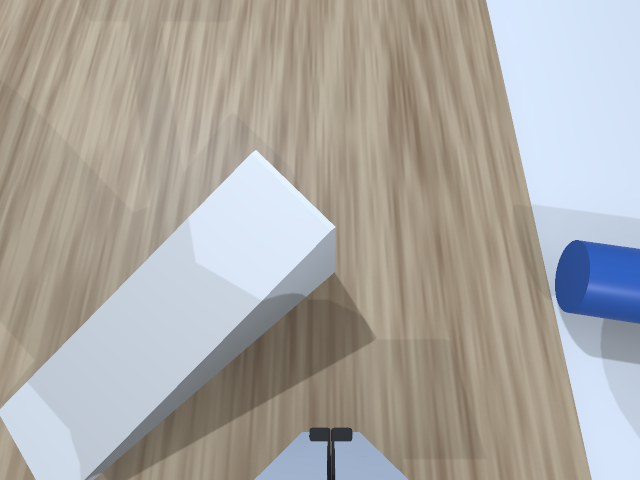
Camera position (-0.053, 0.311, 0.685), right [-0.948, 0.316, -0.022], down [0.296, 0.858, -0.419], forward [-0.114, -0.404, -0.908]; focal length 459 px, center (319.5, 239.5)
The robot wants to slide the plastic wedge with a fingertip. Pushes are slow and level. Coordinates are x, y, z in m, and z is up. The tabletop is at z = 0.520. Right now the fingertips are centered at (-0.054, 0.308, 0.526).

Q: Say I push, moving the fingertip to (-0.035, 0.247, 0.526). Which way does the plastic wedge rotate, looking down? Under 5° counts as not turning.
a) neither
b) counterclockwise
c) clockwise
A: b

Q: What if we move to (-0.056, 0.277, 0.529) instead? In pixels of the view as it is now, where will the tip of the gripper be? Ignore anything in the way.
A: (306, 343)

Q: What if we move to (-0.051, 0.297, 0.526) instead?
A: (309, 410)
